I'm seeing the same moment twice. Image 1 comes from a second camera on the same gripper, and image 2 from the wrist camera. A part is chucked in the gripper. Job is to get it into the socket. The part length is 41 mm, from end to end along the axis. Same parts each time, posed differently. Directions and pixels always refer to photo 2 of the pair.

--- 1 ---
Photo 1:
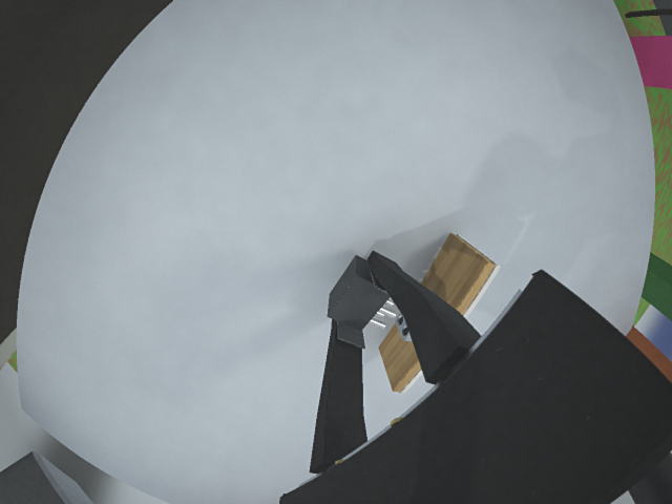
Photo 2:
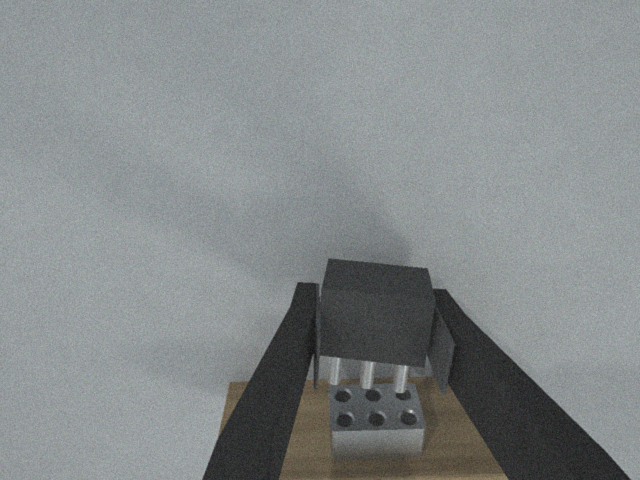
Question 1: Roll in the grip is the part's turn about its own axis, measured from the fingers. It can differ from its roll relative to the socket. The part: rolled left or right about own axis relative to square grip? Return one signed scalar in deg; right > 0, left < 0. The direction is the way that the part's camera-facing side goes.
-7
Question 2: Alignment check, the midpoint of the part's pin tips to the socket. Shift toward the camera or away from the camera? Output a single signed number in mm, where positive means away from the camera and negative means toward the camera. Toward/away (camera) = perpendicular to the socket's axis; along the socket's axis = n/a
-2.7
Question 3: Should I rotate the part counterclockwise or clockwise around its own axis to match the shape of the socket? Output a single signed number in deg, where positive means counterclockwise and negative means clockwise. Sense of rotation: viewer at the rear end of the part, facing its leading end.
7
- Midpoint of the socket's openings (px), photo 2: [374, 405]
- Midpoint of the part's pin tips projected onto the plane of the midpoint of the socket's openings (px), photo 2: [365, 399]

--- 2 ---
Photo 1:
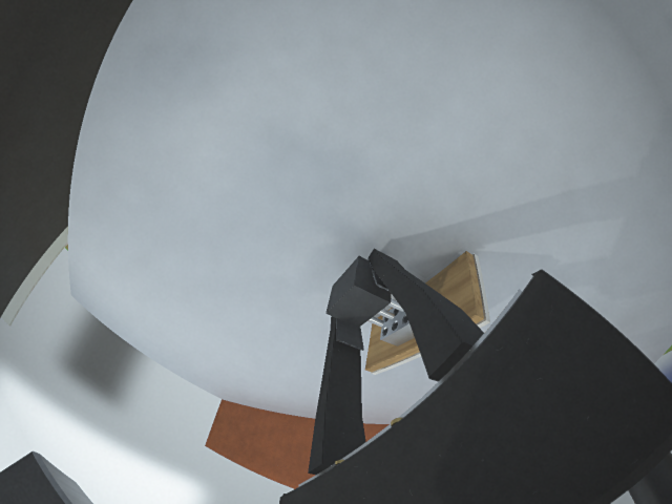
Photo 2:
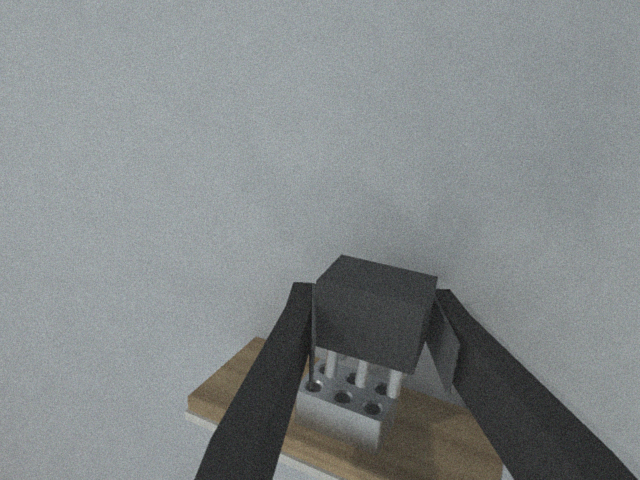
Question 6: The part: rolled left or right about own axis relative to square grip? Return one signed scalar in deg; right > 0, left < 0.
-23
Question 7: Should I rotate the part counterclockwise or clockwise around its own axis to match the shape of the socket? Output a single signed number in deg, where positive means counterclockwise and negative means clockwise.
-4
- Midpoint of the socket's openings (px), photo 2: [348, 387]
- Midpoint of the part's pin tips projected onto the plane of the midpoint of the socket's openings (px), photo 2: [364, 388]

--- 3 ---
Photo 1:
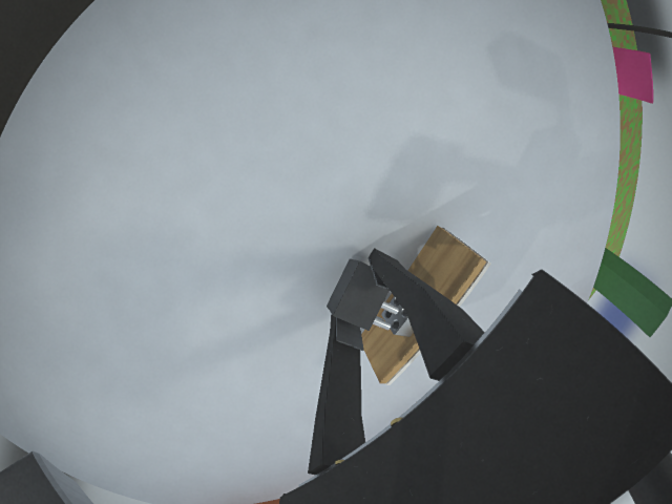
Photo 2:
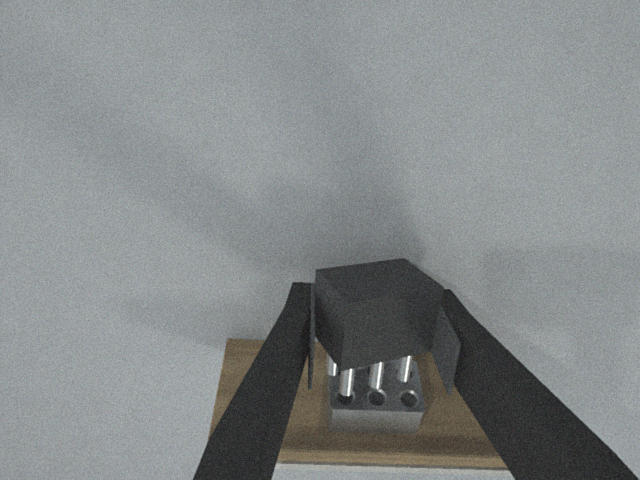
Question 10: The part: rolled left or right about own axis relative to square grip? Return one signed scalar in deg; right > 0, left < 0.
22
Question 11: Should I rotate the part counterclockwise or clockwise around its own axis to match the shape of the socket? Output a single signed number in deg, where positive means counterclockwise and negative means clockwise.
-22
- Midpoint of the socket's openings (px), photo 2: [375, 383]
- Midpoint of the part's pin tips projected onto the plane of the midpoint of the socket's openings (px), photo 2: [365, 382]

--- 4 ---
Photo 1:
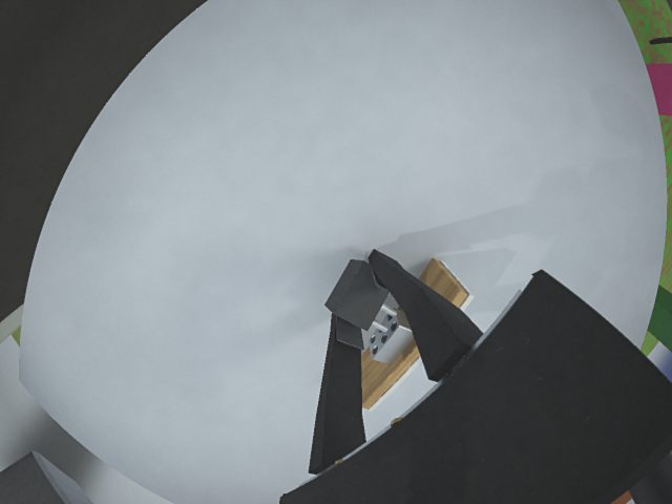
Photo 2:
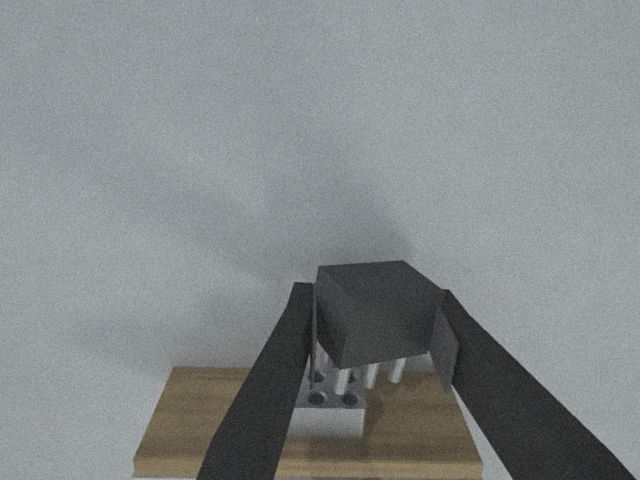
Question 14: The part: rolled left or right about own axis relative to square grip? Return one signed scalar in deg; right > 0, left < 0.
25
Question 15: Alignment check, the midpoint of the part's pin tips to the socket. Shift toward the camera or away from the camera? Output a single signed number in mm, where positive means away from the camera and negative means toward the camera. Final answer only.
-5.6
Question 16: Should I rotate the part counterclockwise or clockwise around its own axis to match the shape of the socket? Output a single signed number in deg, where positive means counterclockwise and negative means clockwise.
-25
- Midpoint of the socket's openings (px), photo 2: [316, 386]
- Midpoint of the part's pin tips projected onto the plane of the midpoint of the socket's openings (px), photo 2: [358, 380]

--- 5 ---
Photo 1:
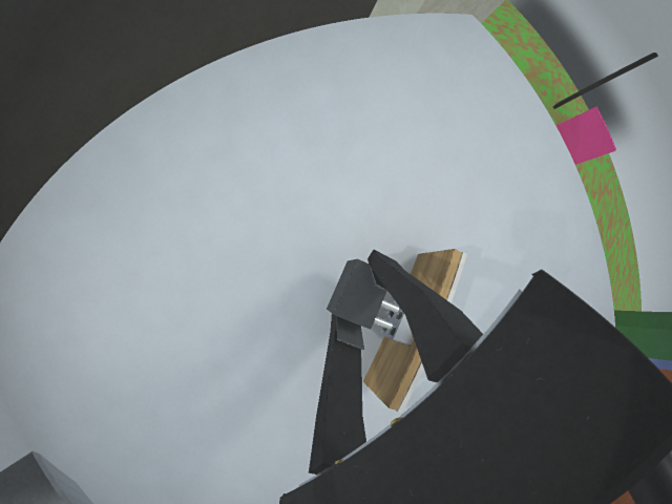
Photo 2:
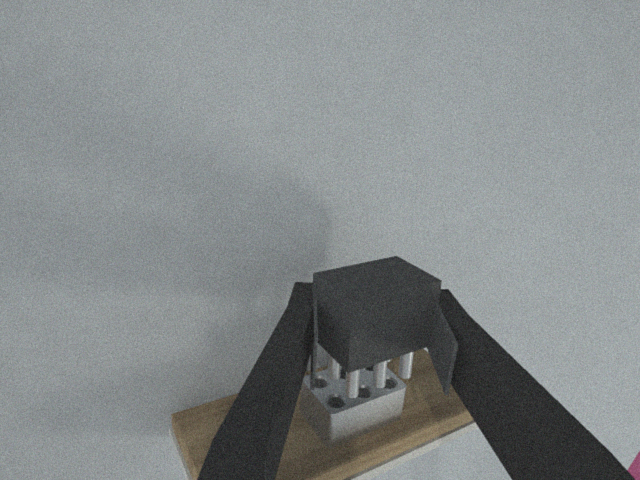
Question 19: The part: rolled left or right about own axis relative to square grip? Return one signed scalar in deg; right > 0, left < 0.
29
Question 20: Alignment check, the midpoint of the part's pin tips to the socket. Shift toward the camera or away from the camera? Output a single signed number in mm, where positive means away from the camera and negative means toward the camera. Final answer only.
2.3
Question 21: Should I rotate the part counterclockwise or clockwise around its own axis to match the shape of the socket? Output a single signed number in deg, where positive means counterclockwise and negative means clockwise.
1
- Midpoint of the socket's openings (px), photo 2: [354, 382]
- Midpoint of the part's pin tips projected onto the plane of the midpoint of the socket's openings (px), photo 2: [367, 388]

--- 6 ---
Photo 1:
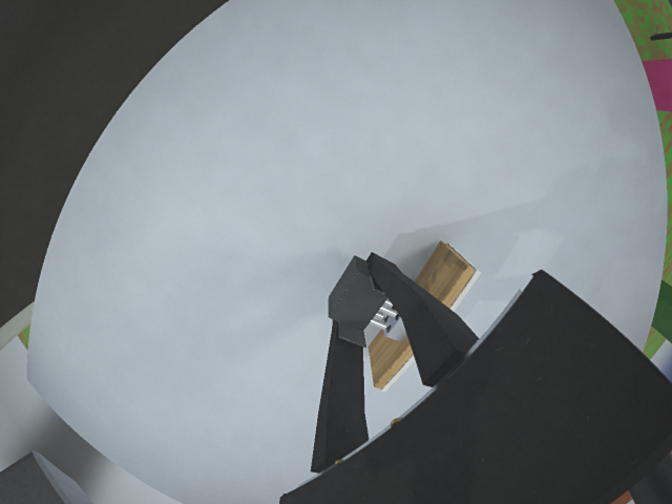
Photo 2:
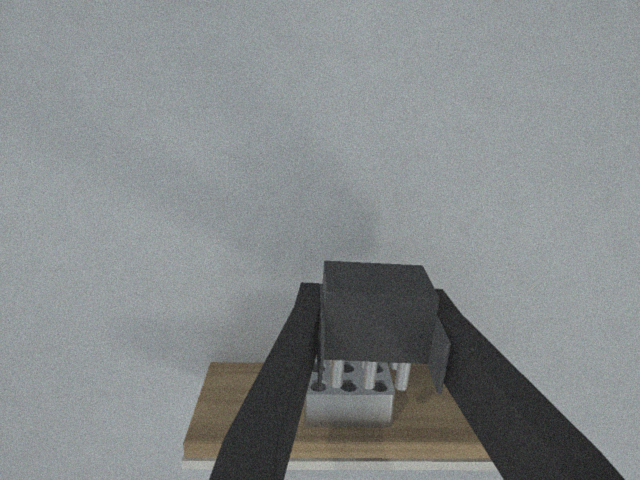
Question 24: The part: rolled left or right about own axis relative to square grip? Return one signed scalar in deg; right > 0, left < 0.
0
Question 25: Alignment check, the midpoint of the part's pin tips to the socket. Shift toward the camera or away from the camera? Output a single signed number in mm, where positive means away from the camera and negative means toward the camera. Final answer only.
9.7
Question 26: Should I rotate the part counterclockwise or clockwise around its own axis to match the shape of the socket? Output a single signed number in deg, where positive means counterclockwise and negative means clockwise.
0
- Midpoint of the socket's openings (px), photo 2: [347, 376]
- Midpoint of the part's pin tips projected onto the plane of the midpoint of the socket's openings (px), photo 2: [365, 393]
